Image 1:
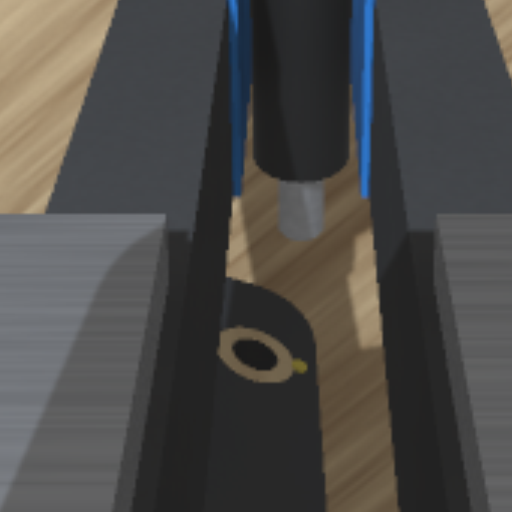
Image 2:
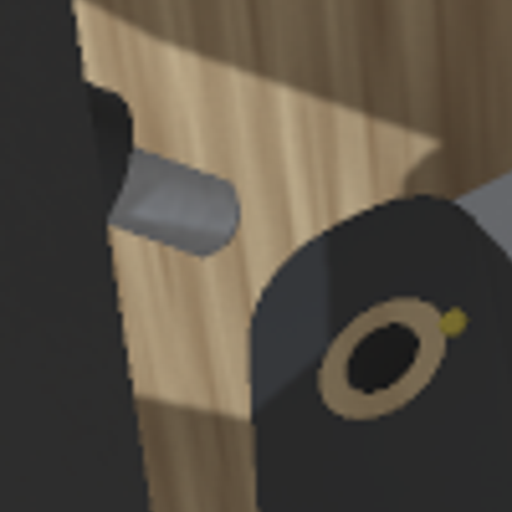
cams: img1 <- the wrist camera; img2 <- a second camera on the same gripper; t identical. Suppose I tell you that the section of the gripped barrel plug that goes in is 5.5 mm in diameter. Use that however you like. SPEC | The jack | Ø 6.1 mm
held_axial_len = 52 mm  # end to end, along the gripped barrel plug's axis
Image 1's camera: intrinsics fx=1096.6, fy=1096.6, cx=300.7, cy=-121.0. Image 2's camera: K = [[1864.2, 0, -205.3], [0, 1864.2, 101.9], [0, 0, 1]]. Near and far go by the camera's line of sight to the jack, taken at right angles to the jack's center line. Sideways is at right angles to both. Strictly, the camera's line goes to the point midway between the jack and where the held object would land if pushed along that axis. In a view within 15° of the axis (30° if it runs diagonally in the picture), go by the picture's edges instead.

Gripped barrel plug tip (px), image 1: (301, 231)
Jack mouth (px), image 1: (255, 354)
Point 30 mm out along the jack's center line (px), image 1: (335, 140)
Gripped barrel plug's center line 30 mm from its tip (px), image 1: (301, 8)
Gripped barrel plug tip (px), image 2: (223, 222)
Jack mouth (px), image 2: (381, 358)
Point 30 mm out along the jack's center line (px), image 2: (121, 97)
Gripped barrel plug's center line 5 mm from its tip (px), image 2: (161, 200)
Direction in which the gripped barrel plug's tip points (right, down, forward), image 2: [0.90, 0.32, 0.31]
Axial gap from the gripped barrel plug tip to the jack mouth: 18.4 mm
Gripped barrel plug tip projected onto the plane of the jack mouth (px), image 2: (379, 377)
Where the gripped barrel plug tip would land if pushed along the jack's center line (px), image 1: (251, 361)
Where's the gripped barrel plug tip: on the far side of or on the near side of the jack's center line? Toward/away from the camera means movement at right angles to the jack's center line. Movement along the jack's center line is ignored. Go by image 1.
Near side
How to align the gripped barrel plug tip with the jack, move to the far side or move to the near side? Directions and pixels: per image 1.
Far side
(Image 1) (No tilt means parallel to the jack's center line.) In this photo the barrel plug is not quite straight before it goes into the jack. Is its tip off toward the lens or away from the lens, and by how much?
Away from the lens, 14.0°
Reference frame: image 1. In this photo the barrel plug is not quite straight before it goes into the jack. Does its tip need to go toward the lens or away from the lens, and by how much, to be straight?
Toward the lens, 14.0°
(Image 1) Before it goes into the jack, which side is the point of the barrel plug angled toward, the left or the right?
It's angled toward the right.
